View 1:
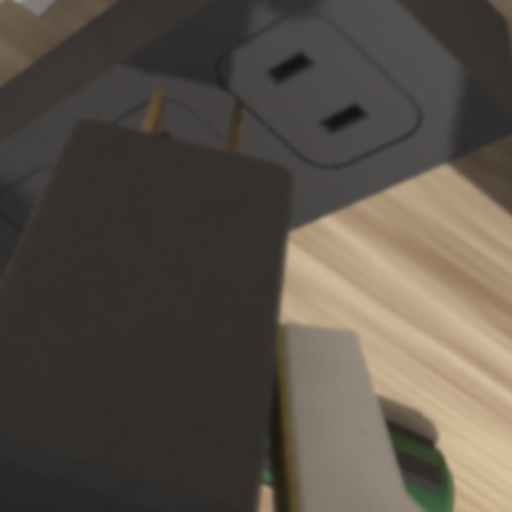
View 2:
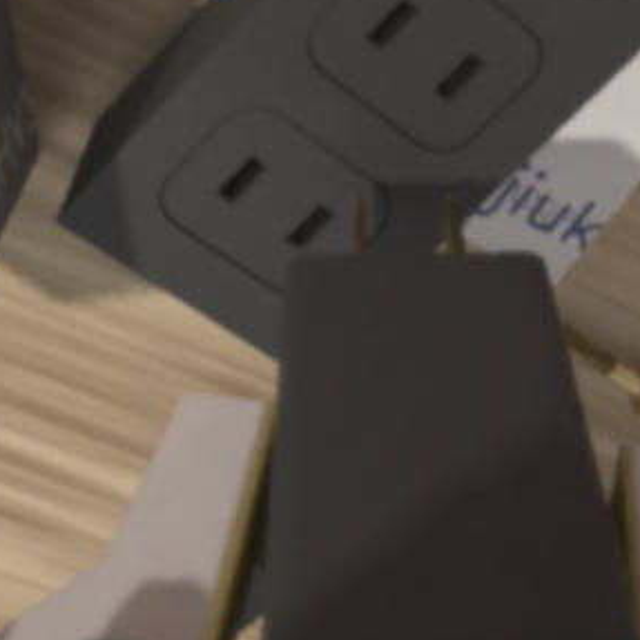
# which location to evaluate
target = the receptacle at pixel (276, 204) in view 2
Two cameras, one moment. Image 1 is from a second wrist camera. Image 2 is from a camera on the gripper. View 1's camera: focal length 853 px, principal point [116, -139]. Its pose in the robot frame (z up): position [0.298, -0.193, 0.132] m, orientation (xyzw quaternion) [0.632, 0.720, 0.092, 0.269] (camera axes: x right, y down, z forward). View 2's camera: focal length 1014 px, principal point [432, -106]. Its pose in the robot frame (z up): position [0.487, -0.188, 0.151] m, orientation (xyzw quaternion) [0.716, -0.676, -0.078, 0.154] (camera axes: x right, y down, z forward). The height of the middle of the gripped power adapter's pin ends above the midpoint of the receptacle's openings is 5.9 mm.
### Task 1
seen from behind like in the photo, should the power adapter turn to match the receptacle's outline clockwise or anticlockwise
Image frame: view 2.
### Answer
clockwise
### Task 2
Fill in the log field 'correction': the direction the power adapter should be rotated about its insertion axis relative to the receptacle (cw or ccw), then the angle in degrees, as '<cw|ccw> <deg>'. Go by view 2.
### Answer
cw 40
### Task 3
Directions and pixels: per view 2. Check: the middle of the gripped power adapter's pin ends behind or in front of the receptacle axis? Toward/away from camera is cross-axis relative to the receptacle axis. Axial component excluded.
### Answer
in front
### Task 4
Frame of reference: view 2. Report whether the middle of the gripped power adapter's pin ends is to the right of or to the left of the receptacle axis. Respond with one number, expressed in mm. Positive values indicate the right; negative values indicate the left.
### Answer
18
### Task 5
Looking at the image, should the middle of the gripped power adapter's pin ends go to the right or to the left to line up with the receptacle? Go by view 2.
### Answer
left
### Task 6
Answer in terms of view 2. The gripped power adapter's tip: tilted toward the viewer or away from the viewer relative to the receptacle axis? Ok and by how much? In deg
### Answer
toward, 5°
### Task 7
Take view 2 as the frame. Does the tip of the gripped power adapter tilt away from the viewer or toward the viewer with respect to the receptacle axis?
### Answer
toward
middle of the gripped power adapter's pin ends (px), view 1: [198, 107]
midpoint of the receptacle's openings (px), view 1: [316, 94]
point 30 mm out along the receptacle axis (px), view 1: [298, 255]
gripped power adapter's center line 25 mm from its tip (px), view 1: [165, 229]
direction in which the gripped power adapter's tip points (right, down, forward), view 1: [0.26, -0.40, 0.88]
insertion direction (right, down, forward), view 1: [0.27, -0.47, 0.84]
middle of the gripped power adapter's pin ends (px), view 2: [404, 211]
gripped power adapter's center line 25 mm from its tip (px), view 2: [417, 359]
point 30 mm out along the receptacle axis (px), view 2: [264, 364]
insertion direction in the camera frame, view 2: [-0.10, -0.33, 0.94]
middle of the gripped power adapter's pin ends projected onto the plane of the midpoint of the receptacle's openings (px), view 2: [401, 185]
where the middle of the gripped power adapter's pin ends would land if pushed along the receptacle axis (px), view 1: [205, 82]
